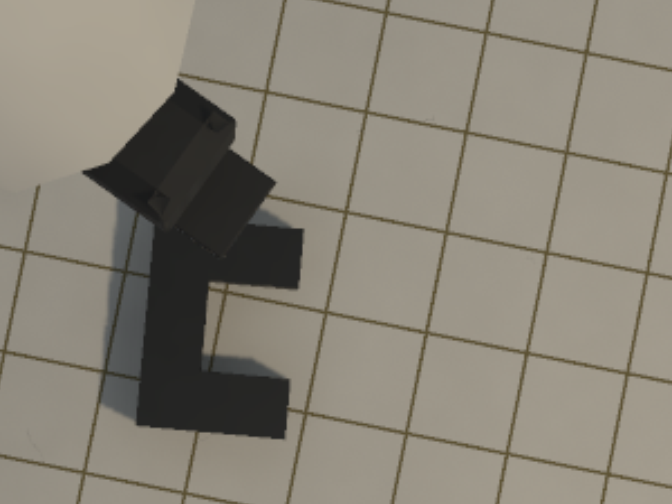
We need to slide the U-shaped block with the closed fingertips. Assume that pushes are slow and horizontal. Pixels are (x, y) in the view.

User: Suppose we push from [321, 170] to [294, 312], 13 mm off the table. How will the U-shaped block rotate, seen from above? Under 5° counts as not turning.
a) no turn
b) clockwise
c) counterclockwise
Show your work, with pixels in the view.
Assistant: In the view, it goes mostly down.
The center of mass is at [209, 326].
The push's line passes right of the center of mass.
Pushing down, right of the center of mass, turns it clockwise.
Answer: b
